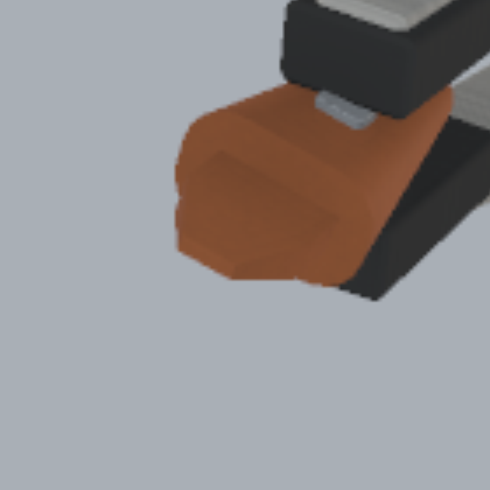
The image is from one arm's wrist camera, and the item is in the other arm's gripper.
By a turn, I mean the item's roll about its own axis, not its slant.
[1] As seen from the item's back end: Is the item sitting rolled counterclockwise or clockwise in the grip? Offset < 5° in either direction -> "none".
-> counterclockwise
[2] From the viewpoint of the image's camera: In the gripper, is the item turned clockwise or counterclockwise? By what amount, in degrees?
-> 13° clockwise
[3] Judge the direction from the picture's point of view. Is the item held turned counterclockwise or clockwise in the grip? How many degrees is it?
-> 13° clockwise
